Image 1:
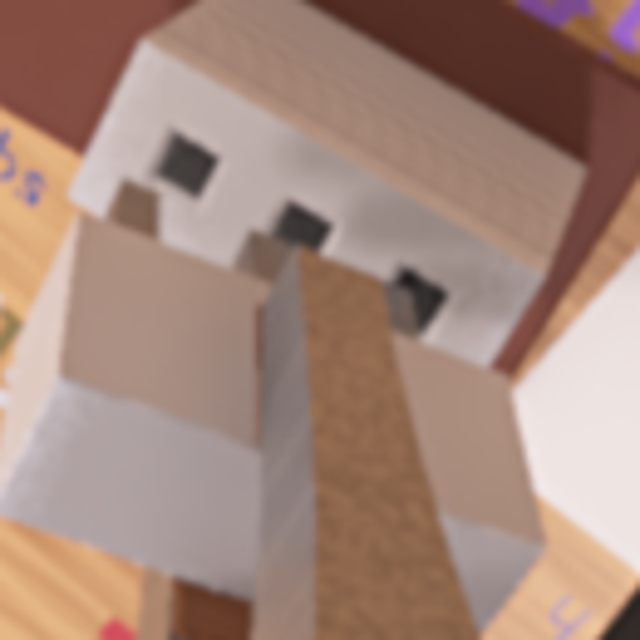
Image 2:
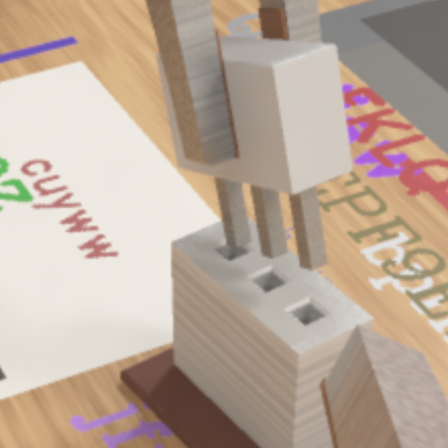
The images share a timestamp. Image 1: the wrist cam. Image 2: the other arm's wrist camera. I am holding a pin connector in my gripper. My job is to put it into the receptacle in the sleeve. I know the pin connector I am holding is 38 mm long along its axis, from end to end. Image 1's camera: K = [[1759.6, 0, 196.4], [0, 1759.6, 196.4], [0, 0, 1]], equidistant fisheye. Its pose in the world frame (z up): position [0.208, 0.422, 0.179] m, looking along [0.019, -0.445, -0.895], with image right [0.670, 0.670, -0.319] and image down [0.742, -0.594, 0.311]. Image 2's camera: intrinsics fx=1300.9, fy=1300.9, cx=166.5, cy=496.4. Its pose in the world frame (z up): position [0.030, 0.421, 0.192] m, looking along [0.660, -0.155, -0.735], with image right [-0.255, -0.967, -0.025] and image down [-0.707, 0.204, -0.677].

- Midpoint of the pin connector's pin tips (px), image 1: (261, 251)
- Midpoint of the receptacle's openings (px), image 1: (298, 235)
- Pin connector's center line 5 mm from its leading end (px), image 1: (262, 282)
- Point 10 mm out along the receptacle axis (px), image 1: (267, 274)
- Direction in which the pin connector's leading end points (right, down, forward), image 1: [0.01, -0.49, 0.87]
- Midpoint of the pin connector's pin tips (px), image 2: (275, 254)
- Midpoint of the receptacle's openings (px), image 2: (268, 278)
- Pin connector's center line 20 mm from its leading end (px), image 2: (257, 149)
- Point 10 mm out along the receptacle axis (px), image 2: (270, 235)
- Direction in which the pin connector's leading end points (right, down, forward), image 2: [0.20, 0.86, 0.48]
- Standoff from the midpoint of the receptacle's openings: 7 mm
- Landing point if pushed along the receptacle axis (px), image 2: (273, 283)
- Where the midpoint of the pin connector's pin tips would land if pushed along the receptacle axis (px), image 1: (282, 225)

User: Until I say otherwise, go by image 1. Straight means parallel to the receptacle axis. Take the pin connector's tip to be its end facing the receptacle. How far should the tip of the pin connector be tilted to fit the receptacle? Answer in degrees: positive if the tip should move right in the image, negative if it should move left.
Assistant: +18°

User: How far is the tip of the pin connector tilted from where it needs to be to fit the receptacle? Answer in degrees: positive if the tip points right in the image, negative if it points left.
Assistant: -18°

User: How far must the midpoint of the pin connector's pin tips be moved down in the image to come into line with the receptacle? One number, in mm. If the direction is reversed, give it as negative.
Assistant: +1

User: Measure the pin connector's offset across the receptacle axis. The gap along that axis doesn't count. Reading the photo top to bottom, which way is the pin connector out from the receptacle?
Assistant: Toward the top

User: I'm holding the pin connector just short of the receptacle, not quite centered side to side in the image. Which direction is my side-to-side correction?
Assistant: Rightward.

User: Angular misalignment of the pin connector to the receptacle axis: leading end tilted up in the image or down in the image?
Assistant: Up

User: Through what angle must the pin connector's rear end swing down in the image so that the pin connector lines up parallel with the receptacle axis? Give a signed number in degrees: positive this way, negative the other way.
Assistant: -10

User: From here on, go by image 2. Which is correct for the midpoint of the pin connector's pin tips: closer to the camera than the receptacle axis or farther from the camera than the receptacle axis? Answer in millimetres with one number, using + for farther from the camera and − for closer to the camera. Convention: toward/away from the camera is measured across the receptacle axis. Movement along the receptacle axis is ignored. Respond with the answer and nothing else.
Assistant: -1
